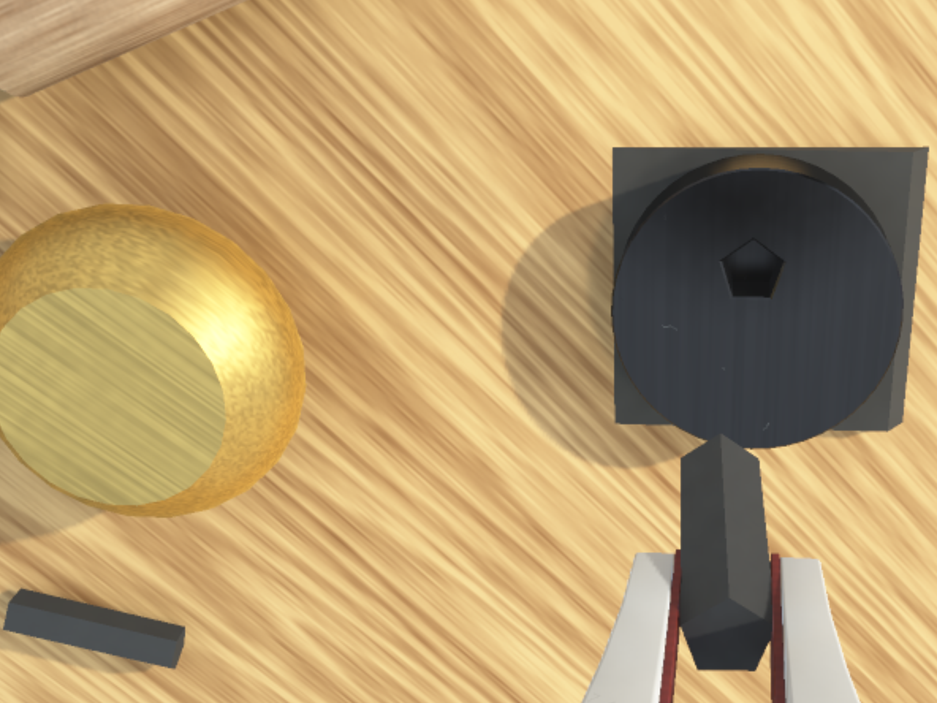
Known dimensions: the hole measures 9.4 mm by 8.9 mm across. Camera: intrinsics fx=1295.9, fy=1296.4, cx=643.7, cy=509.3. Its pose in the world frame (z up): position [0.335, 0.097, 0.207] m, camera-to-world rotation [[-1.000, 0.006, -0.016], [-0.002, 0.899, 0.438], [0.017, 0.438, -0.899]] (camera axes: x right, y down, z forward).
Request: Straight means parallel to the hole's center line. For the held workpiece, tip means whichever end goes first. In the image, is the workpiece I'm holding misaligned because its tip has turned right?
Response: No

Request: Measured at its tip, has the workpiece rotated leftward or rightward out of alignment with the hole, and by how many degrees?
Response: Leftward, 3°

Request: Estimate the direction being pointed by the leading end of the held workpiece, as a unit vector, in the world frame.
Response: [-0.04, -0.10, -0.99]

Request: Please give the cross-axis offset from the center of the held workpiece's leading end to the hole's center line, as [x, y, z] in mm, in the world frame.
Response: [-3.5, -2.1, 0.3]

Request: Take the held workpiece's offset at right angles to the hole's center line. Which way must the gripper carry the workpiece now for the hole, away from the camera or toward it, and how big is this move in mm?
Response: Toward the camera, 2.1 mm.

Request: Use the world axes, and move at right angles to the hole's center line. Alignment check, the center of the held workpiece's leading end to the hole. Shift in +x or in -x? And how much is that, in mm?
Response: 3.5 mm -x

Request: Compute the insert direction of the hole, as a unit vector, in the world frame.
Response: [-0.09, 0.00, -1.00]

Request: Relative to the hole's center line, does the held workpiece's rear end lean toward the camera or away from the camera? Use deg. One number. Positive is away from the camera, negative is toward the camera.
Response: 6

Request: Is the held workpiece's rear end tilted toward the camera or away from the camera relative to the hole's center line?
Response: Away
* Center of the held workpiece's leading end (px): (719, 469)
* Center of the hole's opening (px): (752, 272)
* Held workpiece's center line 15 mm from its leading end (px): (723, 547)
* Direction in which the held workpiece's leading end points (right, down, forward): [0.03, -0.53, 0.85]
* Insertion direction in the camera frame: [0.07, -0.44, 0.90]
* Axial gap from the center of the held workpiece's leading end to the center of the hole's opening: 69.2 mm
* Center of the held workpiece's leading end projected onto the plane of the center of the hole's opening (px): (728, 285)
